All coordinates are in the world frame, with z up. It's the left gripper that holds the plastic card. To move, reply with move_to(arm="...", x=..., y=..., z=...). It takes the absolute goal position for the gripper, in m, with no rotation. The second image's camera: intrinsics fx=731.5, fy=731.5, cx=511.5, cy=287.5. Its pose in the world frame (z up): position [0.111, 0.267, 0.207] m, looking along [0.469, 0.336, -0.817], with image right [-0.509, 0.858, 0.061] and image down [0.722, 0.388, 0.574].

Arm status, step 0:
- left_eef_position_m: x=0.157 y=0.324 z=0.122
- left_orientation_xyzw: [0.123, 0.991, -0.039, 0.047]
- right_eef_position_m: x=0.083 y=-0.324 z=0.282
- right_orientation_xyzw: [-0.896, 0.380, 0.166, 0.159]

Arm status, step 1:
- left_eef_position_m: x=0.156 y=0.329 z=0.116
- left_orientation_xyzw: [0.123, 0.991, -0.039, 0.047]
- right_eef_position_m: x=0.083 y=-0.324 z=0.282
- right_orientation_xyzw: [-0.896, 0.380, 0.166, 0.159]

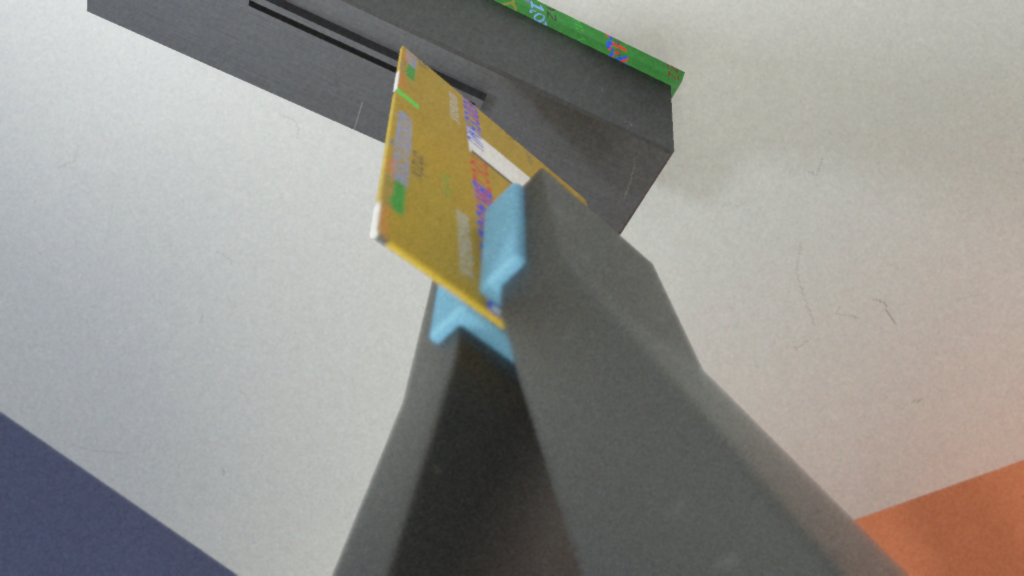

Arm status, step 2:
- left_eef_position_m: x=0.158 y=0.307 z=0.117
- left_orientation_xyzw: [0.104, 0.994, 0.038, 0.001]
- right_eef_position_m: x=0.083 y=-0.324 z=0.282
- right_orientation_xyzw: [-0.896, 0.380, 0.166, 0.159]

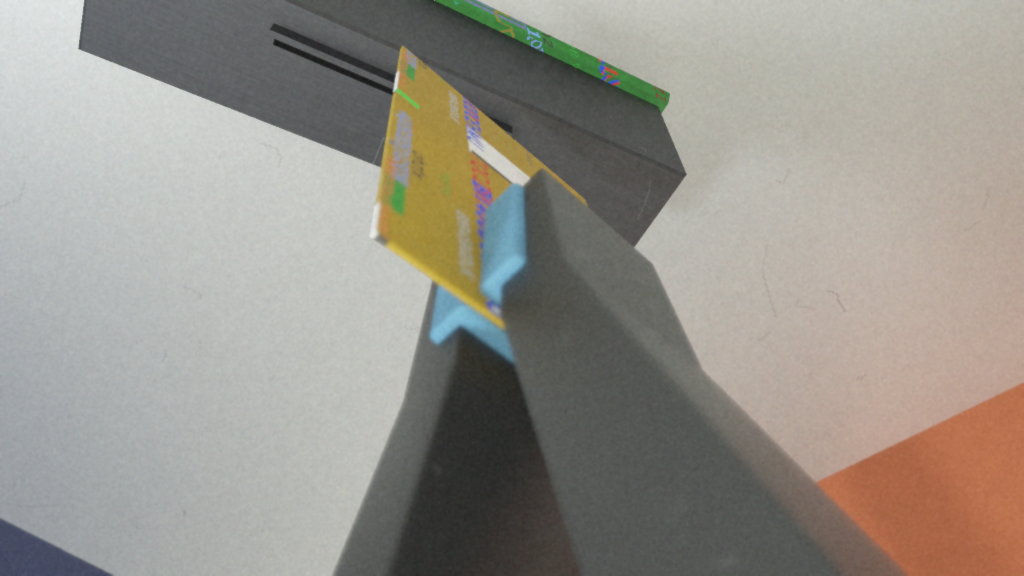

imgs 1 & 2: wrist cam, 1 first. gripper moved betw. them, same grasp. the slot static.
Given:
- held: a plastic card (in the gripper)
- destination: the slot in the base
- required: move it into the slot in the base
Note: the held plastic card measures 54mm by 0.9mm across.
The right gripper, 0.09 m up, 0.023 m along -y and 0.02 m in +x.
move_to(arm="right", x=0.103, y=-0.347, z=0.372)
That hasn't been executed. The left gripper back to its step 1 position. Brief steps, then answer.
Now at x=0.158 y=0.307 z=0.117
Move by x=-0.002 y=0.022 z=-0.001
x: 0.158 - 0.002 = 0.156
y: 0.307 + 0.022 = 0.329
z: 0.117 - 0.001 = 0.116
Final answer: move_to(arm="left", x=0.156, y=0.329, z=0.116)
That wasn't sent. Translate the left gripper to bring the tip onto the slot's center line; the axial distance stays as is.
move_to(arm="left", x=0.165, y=0.284, z=0.117)
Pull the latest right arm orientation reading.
[-0.896, 0.380, 0.166, 0.159]
